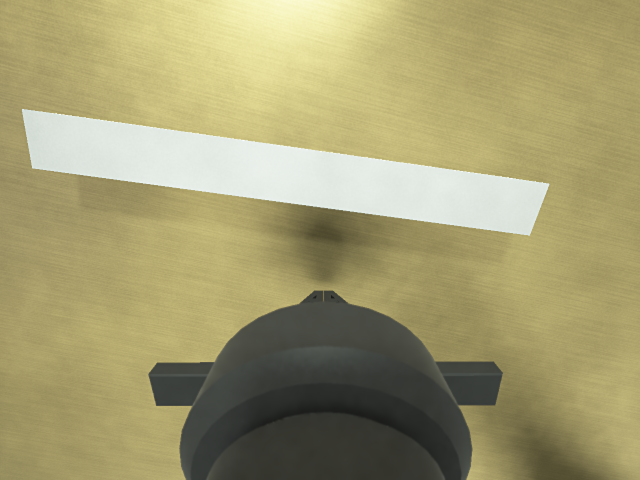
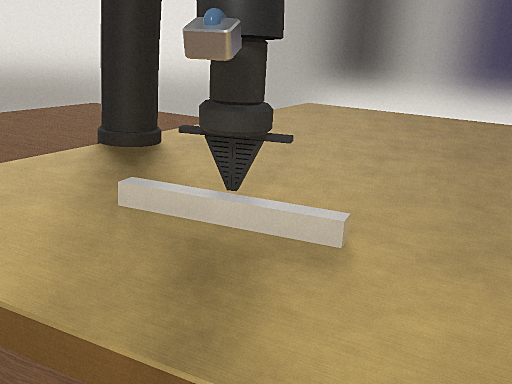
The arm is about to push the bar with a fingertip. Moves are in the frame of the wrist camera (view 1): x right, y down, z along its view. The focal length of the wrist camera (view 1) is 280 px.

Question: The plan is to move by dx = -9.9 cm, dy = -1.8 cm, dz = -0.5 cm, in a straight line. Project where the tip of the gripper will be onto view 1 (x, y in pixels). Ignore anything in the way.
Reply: [122, 262]

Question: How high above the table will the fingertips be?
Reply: 1.1 cm

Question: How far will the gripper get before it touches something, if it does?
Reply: All the way

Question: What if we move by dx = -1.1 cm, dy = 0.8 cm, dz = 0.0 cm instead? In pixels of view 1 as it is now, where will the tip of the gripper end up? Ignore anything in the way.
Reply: [302, 314]

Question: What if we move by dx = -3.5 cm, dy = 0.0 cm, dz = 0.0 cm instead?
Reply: [254, 298]

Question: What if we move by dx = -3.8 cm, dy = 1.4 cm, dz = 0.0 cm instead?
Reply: [248, 325]

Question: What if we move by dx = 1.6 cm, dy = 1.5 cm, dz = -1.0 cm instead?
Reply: [357, 333]

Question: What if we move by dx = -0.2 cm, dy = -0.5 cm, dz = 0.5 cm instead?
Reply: [319, 286]
